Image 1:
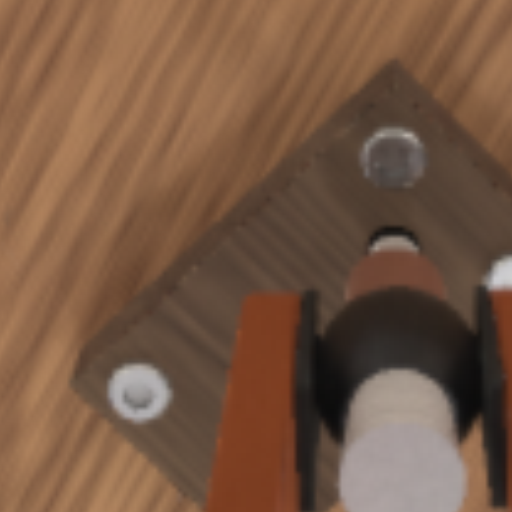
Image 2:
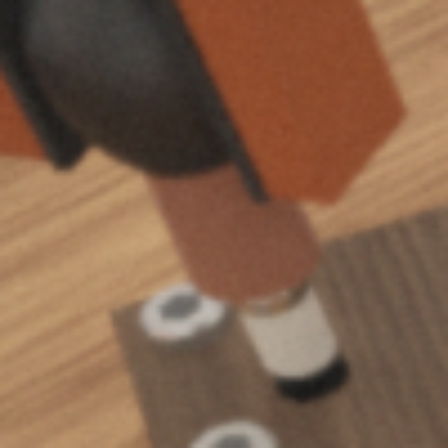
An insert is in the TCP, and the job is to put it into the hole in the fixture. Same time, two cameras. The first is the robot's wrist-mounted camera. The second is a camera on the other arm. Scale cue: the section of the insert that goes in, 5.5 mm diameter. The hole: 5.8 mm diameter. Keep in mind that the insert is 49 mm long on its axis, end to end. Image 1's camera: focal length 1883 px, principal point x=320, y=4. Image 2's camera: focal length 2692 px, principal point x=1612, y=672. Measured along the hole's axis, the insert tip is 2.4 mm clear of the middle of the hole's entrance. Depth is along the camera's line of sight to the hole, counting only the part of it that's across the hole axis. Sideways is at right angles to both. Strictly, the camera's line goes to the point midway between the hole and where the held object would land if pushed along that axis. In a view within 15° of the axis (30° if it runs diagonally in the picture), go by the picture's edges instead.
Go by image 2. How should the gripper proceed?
It's lined up and straight, so slide it straight in.
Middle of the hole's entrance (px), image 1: x=393, y=251
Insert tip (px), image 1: x=393, y=260
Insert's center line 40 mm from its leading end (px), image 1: x=400, y=430
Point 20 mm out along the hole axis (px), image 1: x=395, y=325
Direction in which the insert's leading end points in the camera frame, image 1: [0.03, -0.22, 0.98]
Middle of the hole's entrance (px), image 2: x=312, y=377
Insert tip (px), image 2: x=301, y=354
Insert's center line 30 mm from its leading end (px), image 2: x=146, y=39
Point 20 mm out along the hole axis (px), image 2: x=215, y=179
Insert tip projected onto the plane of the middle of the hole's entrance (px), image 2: x=312, y=376
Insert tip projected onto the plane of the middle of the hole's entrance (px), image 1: x=393, y=252
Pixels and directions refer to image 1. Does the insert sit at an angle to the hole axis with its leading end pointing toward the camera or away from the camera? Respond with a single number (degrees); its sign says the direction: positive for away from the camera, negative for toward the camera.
0
